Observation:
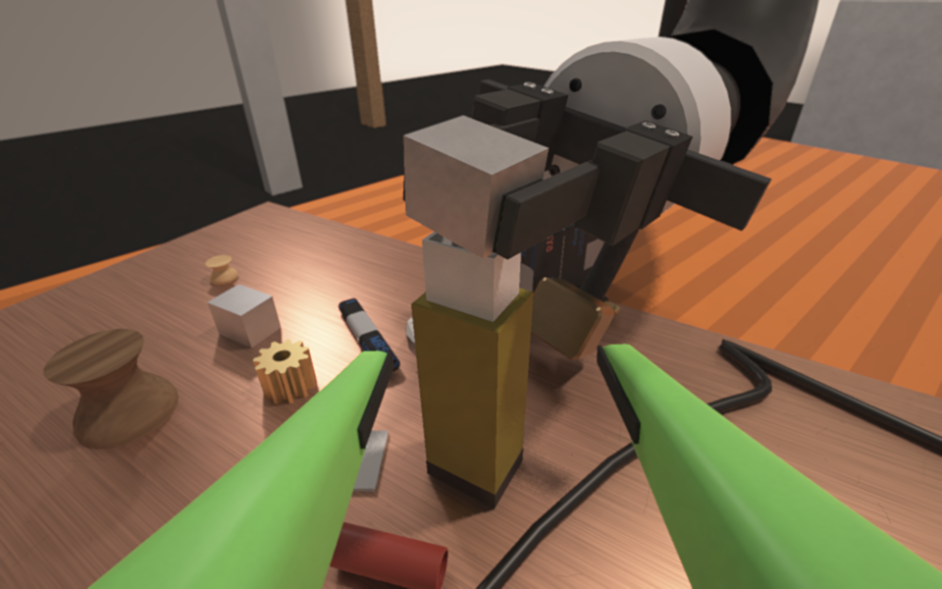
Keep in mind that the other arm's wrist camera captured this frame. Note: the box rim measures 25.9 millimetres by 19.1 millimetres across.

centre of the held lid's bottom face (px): (469, 222)
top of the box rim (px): (472, 236)
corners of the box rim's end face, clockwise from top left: (421, 239), (453, 217), (521, 233), (494, 258)
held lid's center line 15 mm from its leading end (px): (473, 174)
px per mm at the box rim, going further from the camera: 1.4
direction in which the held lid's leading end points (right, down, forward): [-0.06, 0.77, 0.63]
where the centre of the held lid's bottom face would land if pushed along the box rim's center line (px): (470, 249)
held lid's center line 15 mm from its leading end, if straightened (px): (469, 172)
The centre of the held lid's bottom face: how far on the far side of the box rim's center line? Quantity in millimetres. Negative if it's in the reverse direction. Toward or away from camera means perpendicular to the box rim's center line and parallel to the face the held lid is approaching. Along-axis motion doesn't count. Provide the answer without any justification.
-9
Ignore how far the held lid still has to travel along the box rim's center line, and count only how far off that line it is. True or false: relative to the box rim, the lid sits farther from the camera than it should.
False
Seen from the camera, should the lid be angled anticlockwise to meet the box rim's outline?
Yes
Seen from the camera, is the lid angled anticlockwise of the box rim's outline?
No
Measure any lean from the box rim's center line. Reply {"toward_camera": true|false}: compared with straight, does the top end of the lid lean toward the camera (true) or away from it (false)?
{"toward_camera": true}
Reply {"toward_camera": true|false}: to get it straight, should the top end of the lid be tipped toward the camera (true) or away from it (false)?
{"toward_camera": false}
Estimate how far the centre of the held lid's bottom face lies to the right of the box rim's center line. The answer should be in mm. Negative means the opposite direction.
-1
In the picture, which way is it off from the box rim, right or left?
left
